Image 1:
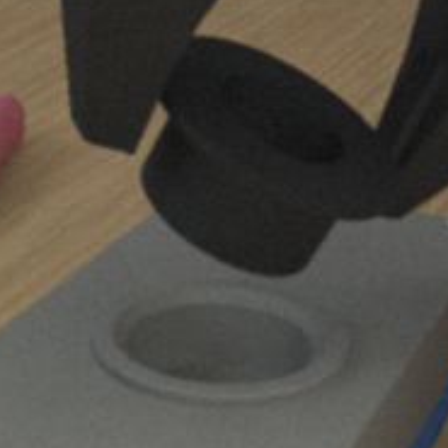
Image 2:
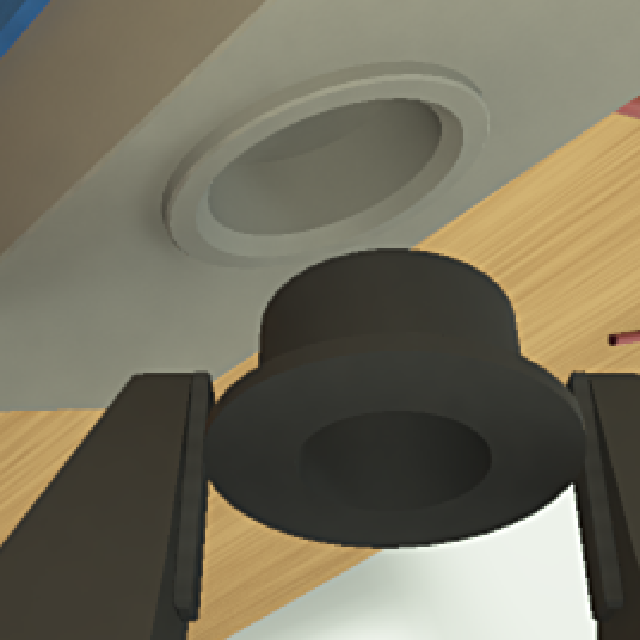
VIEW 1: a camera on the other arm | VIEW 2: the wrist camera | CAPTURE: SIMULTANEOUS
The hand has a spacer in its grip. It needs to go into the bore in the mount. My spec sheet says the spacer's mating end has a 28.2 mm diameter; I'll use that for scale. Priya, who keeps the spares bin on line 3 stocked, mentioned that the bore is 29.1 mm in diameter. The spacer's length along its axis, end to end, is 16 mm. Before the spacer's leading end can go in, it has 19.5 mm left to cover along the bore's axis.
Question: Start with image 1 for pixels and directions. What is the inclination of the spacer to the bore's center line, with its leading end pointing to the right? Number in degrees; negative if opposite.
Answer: -24.7
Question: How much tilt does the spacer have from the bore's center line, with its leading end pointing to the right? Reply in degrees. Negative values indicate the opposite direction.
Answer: -24.7
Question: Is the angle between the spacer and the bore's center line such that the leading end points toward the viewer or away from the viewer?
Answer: away
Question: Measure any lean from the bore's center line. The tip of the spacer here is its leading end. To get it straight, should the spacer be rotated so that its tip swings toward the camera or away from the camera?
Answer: Toward the camera
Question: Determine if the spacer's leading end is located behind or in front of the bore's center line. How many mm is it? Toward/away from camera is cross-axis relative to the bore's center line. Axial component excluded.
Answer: behind, 0.2 mm
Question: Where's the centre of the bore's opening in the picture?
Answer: (220, 332)
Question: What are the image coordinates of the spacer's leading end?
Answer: (227, 211)
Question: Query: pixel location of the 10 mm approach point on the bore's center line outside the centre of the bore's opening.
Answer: (223, 272)
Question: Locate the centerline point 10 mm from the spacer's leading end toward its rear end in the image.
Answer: (260, 156)
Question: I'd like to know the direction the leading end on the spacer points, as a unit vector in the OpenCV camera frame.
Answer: [-0.44, 0.66, 0.61]
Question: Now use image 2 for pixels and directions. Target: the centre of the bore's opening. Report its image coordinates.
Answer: (332, 185)
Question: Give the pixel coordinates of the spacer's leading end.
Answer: (387, 334)
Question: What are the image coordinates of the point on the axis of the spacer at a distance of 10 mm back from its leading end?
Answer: (390, 410)
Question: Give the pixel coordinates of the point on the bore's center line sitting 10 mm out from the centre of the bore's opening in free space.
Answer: (360, 259)
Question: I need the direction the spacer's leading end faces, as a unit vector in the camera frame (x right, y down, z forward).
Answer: [0.00, -0.77, 0.64]
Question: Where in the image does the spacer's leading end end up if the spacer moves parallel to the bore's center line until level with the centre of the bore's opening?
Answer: (330, 186)
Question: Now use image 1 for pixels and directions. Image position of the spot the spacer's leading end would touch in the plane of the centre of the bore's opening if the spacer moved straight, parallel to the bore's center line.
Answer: (221, 331)
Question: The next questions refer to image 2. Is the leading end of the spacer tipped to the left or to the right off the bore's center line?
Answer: right
